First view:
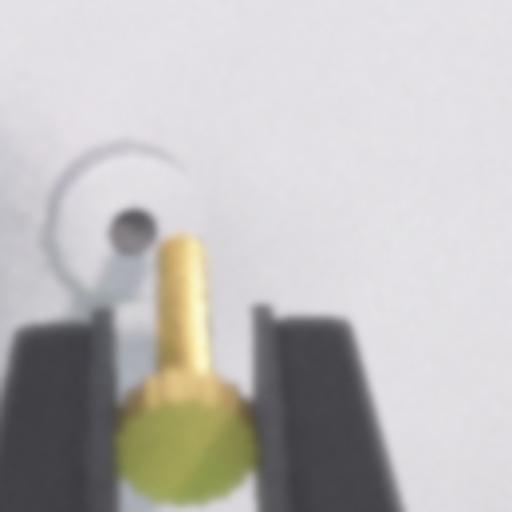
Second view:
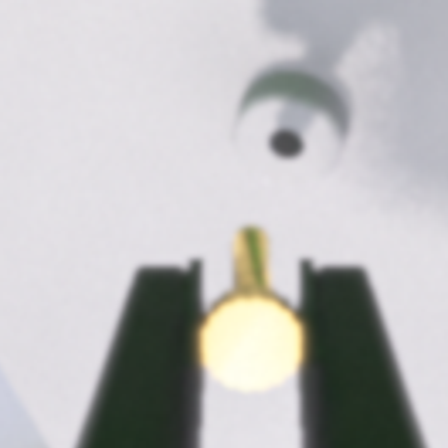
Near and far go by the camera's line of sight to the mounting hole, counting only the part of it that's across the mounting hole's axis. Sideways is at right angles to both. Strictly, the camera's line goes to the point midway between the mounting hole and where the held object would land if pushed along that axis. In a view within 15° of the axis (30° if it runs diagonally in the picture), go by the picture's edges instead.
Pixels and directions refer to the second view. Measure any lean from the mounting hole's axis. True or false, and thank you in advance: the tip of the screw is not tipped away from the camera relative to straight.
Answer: False
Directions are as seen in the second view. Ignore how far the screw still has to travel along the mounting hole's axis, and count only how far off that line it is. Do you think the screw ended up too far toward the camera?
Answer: No
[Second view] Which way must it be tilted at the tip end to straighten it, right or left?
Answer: right
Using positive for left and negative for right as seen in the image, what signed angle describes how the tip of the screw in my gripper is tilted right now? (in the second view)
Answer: 7°
